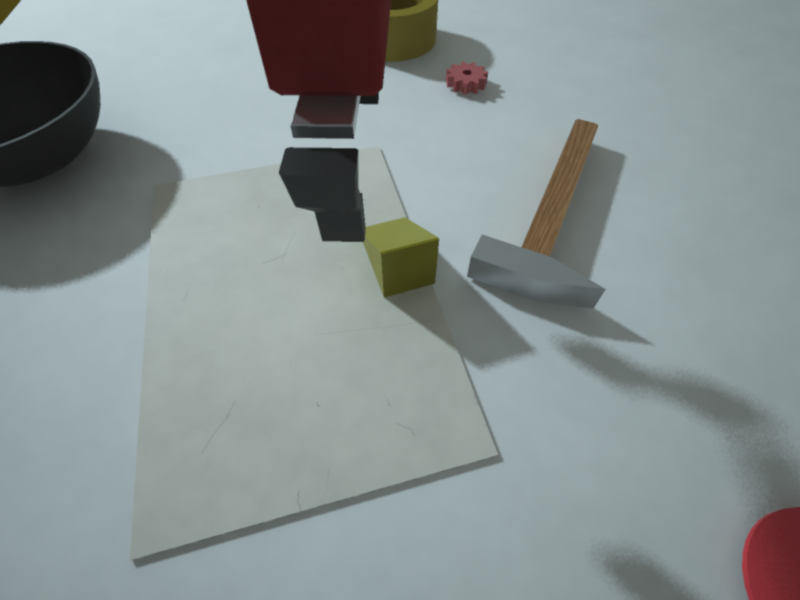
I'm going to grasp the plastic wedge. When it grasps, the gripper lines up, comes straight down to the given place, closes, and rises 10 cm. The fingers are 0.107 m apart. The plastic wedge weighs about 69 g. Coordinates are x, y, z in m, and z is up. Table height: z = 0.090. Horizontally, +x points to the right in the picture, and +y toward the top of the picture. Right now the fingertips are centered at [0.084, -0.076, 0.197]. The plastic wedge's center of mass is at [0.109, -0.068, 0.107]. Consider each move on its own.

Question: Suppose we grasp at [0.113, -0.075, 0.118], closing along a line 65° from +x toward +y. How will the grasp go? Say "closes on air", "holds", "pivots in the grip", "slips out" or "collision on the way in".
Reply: slips out

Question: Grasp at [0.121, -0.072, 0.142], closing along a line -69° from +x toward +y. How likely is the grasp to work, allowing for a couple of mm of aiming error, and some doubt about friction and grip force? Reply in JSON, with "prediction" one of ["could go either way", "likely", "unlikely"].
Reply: {"prediction": "unlikely"}

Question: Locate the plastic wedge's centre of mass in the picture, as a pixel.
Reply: [399, 251]

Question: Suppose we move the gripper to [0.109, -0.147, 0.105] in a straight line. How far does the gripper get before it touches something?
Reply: About 0.088 m
